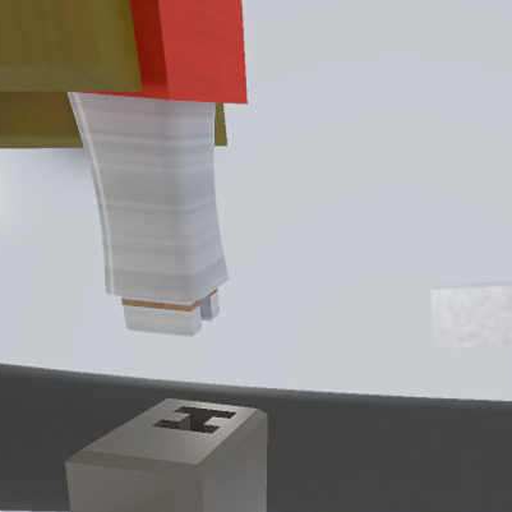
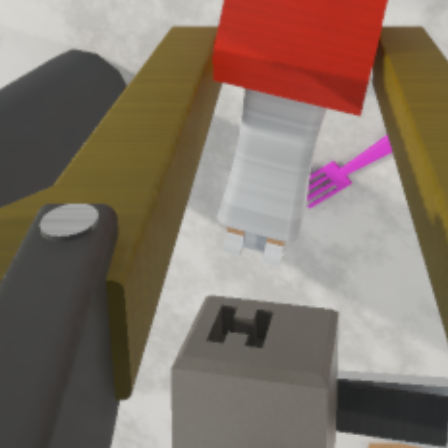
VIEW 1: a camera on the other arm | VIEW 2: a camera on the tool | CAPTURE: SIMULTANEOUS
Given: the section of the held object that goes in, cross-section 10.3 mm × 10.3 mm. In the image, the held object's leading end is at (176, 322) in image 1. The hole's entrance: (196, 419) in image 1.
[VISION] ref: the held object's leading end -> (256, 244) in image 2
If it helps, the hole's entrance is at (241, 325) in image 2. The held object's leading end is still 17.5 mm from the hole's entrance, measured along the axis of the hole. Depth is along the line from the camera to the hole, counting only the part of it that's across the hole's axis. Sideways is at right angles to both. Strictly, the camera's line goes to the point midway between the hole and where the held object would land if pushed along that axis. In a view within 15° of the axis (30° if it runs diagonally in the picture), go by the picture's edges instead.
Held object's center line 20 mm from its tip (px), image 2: (278, 143)
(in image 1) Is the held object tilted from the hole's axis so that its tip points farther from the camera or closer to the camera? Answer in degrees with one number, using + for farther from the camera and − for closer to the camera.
10
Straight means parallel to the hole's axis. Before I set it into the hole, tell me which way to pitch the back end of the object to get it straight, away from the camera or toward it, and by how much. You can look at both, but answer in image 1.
Away from the camera by 10°
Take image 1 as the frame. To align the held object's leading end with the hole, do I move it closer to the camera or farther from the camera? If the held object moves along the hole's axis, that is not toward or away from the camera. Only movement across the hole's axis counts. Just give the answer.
Farther
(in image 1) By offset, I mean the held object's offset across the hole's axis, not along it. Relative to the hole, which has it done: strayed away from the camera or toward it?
toward
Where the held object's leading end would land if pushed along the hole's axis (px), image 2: (255, 332)
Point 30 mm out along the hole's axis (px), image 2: (241, 175)
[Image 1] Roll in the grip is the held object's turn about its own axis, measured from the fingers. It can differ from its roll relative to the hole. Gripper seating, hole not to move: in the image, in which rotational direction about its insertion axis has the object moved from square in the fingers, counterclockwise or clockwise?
Clockwise
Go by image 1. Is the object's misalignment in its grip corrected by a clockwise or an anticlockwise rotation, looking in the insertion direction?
Anticlockwise
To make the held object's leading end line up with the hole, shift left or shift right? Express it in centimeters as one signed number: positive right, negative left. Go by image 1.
0.3
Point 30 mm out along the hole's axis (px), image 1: (191, 242)
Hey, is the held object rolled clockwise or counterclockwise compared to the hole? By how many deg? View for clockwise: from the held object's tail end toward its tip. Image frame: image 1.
2° counterclockwise
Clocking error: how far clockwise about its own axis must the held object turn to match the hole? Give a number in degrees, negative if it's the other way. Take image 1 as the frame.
2
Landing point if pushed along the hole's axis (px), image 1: (179, 424)
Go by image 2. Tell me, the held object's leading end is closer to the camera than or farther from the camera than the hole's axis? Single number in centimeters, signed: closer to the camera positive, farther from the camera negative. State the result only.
0.2
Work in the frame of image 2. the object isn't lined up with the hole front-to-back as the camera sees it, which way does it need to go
back, away from the camera
